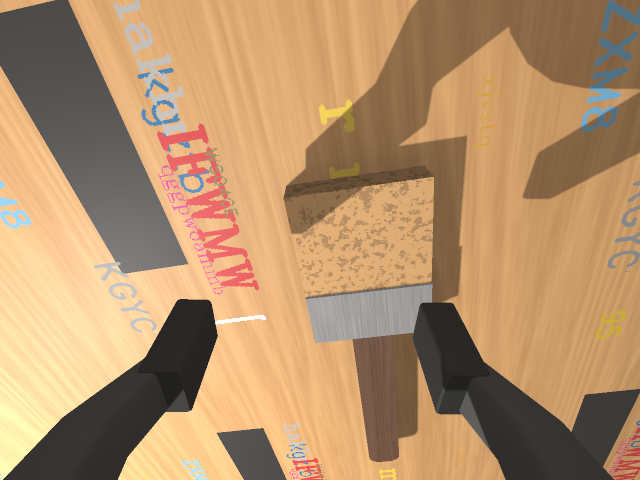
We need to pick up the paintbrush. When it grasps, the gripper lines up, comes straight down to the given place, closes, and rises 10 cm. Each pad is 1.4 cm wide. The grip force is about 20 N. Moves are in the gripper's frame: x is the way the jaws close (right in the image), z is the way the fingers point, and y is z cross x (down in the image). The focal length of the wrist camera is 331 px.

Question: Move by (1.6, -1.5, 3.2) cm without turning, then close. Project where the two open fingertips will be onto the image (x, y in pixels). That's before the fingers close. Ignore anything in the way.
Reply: (274, 229) and (442, 231)

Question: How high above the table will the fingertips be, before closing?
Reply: 0.8 cm

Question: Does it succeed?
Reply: Yes.

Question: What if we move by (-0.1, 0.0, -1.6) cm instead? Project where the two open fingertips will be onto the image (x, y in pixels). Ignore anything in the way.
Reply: (196, 360) and (427, 362)

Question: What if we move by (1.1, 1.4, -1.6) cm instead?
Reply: (244, 391) and (457, 393)
